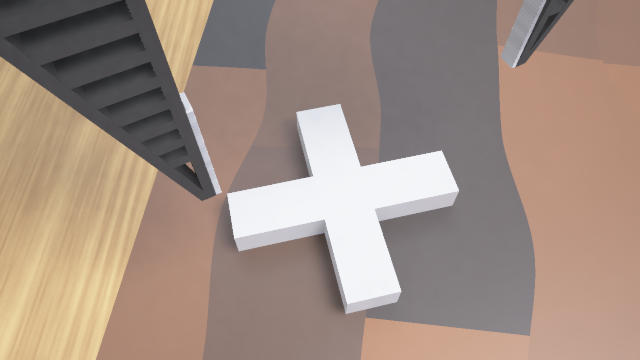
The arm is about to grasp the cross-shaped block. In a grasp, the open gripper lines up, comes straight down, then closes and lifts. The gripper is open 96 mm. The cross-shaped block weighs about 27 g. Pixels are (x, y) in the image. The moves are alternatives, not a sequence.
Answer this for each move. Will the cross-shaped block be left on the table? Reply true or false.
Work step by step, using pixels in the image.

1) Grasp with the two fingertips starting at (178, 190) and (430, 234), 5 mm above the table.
Way in: clear.
The fingers overlap it by 7 mm from their tips.
Width at the pads: 55 mm
Once gripped, the pads press on it about 10° from head-on.
Weight: about 27 g
Center of mass: (342, 199), 12 mm horizontally from the middle of where it's gripped
The pads can hold that.
Answer: false

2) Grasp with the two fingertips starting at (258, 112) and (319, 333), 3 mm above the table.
Way in: clear.
The fingers overlap it by 8 mm from their tips.
Width at the pads: 18 mm
Once gripped, the pads press on it head-on.
Weight: about 27 g
Center of mass: (342, 199), 21 mm horizontally from the middle of where it's gripped
The pads can hold that.
Answer: false
